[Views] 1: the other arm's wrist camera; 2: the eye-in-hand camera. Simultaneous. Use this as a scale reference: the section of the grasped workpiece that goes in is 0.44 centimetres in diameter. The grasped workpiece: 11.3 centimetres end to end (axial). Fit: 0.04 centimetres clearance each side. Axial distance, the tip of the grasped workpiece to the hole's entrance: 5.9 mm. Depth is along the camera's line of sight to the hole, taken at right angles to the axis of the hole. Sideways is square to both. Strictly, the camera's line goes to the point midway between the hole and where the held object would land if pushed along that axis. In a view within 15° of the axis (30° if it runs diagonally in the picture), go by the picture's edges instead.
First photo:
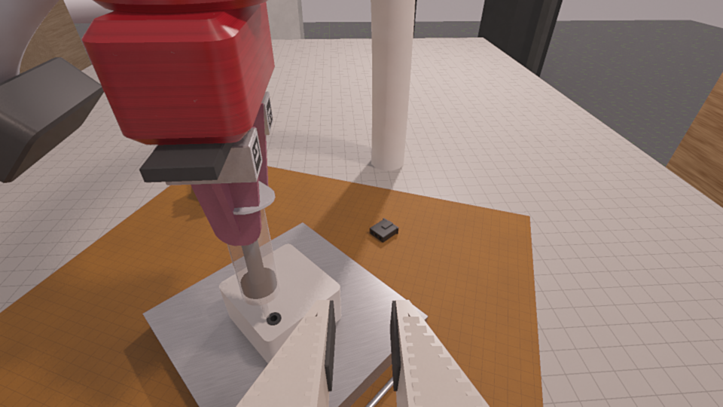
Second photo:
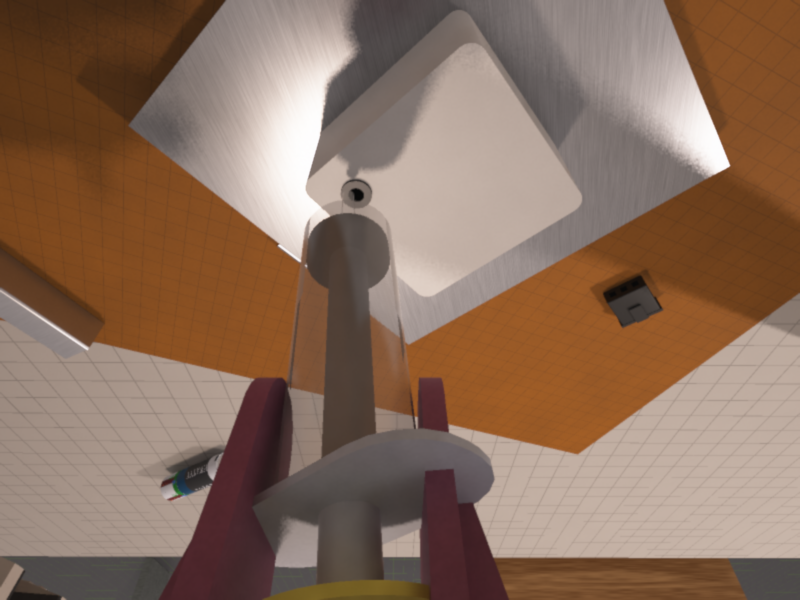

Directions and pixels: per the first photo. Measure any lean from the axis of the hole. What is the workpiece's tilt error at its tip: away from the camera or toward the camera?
The tip is off by 5° toward the camera.
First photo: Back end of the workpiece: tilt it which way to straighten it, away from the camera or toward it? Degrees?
Toward the camera, 5°
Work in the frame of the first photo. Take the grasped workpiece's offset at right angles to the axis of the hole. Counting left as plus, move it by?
-3.9 mm
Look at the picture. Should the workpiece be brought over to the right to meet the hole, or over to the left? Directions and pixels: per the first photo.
right
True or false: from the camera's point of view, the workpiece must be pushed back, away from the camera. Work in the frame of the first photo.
True
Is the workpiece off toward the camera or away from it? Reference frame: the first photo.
toward
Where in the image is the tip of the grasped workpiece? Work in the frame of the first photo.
(267, 315)
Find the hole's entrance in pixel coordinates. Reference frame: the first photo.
(273, 318)
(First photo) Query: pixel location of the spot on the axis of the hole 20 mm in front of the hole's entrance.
(269, 299)
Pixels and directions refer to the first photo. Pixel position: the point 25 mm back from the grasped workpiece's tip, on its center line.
(260, 289)
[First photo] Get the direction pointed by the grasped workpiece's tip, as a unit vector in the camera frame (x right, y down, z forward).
[0.02, 0.84, 0.54]
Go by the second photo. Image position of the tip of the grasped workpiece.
(348, 195)
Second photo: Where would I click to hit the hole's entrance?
(356, 195)
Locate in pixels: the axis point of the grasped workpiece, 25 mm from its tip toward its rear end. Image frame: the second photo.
(348, 242)
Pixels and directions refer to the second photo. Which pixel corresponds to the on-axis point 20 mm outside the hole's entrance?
(351, 231)
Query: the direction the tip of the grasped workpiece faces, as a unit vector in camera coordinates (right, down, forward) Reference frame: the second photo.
[-0.08, -0.67, 0.74]
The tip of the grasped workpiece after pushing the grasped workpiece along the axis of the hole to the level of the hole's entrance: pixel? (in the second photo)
(349, 185)
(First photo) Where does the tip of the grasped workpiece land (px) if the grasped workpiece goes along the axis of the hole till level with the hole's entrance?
(268, 321)
